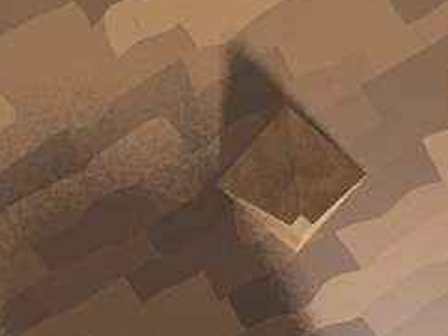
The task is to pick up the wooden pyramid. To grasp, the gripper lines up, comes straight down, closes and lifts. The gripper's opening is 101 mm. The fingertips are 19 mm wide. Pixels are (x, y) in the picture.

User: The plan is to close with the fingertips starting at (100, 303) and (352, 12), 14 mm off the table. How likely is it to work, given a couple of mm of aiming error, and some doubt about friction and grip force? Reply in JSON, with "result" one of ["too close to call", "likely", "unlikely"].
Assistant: {"result": "unlikely"}
